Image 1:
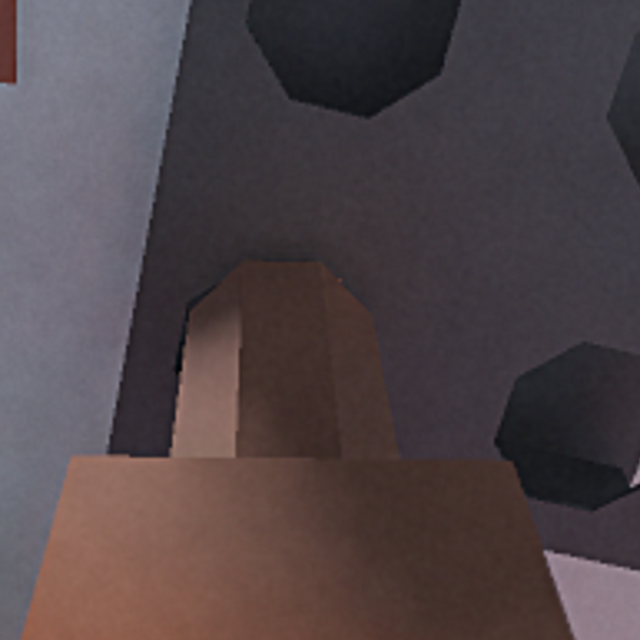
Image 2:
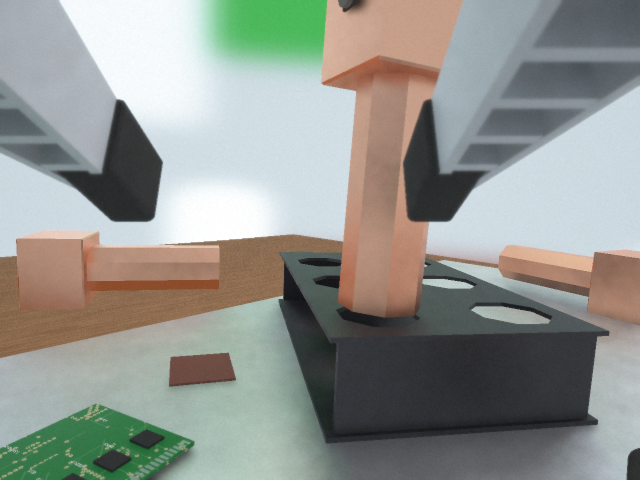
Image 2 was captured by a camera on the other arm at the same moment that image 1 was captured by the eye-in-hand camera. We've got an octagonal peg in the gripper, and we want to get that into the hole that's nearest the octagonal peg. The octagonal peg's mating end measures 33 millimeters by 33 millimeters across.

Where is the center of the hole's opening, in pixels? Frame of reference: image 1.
[269, 356]
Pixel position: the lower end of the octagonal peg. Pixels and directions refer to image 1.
[280, 348]
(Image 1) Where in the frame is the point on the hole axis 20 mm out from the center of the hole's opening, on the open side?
[265, 400]
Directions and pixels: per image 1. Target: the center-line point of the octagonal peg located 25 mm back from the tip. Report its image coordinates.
[281, 405]
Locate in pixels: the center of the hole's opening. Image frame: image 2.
[377, 314]
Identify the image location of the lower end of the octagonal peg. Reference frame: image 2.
[378, 305]
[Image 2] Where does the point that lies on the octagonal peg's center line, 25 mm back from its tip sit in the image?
[384, 248]
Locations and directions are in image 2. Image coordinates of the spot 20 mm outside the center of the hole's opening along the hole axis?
[380, 268]
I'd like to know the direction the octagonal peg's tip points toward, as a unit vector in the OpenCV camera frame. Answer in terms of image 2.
[-0.08, 0.99, 0.12]
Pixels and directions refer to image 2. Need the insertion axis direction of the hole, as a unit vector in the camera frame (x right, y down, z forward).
[-0.04, 0.99, 0.12]
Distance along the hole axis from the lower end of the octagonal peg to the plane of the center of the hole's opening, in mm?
3 mm
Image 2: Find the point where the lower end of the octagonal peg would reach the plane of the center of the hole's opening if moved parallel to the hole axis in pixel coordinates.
[378, 311]
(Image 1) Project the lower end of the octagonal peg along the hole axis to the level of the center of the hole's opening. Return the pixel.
[280, 343]
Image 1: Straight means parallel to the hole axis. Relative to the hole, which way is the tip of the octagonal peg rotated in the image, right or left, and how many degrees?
Left, 2 degrees
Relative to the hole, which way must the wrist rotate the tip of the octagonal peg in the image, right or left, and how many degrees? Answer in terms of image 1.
Right, 2 degrees
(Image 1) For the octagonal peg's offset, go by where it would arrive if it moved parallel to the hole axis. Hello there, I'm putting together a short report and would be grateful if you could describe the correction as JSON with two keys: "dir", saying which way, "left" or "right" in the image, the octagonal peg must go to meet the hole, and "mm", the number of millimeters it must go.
{"dir": "left", "mm": 2}
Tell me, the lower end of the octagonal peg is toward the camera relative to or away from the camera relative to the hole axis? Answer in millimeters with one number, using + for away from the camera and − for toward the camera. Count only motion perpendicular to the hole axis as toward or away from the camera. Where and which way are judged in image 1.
-3
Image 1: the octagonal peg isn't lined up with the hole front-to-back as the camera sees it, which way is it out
forward, toward the camera
